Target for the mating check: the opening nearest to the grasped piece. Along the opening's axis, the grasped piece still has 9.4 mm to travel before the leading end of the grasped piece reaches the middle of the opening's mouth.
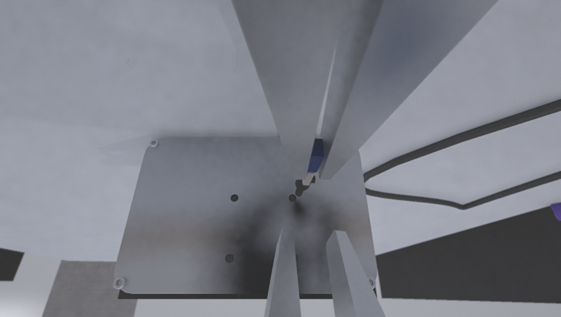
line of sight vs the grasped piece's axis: 24°

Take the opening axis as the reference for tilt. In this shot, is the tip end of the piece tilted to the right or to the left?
It's tilted to the left.
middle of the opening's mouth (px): x=292, y=198
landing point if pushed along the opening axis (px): x=297, y=198
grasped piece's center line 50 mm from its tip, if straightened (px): x=305, y=155
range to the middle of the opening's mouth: 17.3 cm
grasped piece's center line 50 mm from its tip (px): x=315, y=150

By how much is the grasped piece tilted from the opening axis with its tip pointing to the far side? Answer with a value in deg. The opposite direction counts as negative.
-3

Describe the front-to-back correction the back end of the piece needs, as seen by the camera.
Leaning toward the camera
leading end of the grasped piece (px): x=298, y=193
